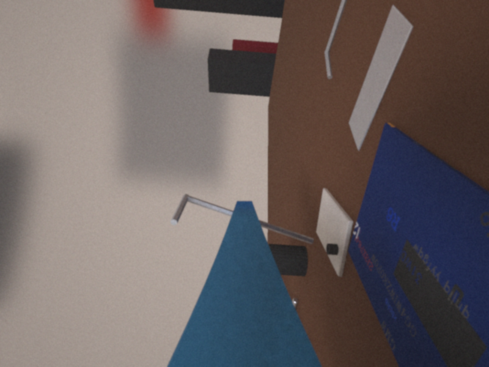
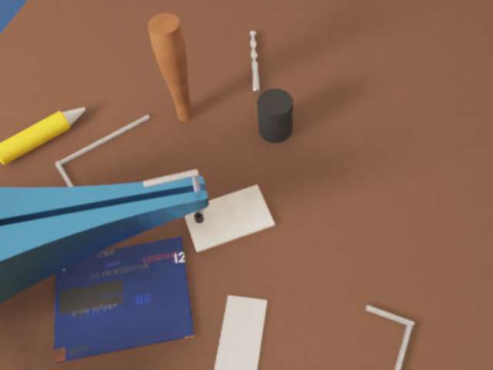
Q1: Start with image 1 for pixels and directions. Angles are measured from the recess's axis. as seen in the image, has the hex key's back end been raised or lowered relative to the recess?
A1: it's been raised.
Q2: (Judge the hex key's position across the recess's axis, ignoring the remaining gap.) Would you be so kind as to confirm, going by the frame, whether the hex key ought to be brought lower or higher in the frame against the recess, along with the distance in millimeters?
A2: Lower, 3 mm
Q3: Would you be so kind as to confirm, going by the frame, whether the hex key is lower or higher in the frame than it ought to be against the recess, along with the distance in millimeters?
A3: Higher, 3 mm
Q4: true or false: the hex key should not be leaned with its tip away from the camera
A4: true
